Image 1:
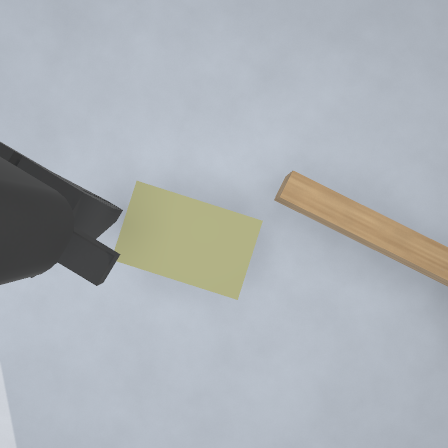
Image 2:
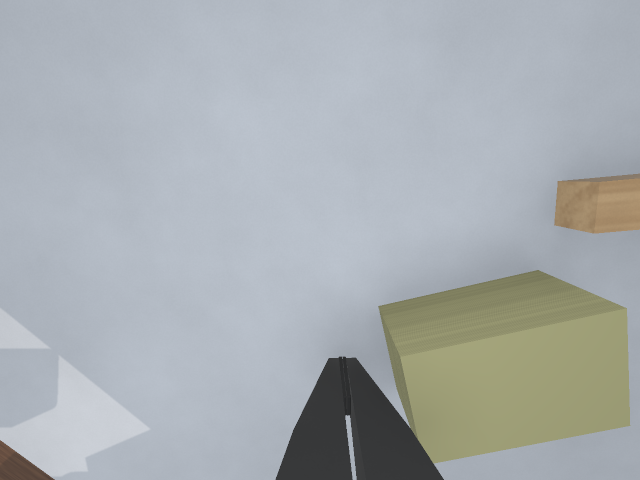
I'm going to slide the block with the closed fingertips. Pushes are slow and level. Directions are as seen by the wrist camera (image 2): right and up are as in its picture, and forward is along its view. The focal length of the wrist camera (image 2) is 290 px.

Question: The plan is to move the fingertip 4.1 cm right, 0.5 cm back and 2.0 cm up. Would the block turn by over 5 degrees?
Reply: Yes.
